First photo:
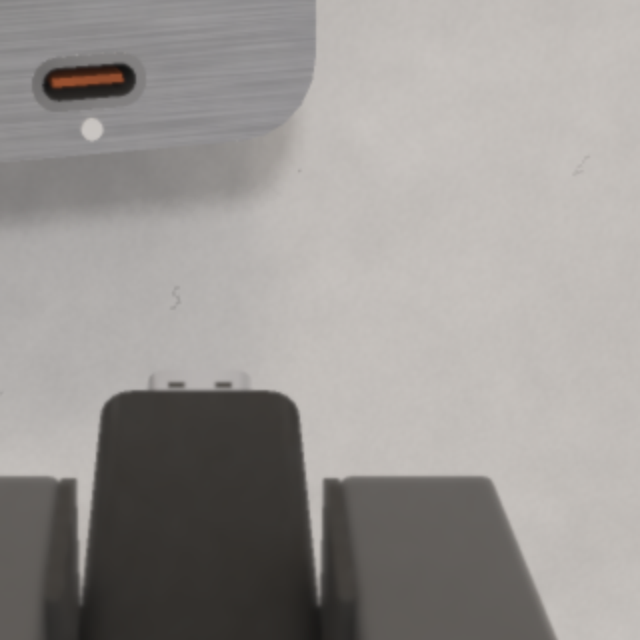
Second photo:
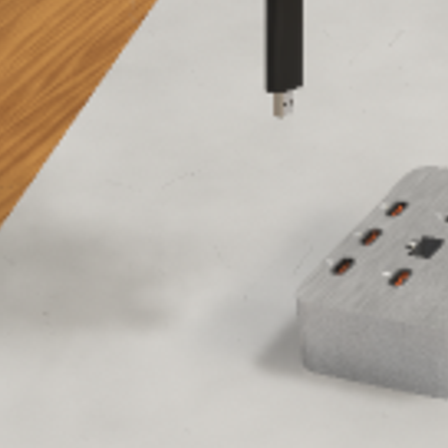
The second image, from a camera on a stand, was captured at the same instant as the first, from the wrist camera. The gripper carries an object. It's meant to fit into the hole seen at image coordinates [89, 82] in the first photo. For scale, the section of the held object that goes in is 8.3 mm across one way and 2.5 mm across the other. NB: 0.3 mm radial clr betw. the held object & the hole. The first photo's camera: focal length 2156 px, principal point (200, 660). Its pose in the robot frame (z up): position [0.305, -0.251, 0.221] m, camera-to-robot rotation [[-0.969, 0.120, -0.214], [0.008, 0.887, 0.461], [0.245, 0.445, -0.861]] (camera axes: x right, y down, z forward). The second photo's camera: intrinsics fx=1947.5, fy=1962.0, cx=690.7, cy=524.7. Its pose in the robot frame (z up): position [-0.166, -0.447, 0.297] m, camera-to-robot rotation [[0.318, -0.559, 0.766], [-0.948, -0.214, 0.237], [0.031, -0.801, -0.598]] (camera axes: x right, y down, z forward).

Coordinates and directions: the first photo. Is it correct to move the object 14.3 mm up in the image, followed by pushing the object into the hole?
Not yet. Tilt the object's rear end 14.2° right, pivoting on its tip. Then make that move, and guide it straight in.
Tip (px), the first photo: (199, 384)
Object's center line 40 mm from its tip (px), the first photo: (199, 624)
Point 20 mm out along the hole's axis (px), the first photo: (136, 132)
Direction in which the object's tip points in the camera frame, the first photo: [0.00, -0.49, 0.87]
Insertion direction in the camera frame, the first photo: [-0.25, -0.45, 0.86]
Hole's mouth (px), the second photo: (342, 266)
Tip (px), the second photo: (283, 115)
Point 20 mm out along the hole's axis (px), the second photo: (337, 202)
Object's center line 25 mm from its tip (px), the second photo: (284, 21)
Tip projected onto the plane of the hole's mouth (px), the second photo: (298, 256)
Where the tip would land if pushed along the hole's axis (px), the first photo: (89, 233)

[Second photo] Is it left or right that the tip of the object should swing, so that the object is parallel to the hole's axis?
Right

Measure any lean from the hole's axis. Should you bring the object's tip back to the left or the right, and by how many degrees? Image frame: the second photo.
The right, 5.6°
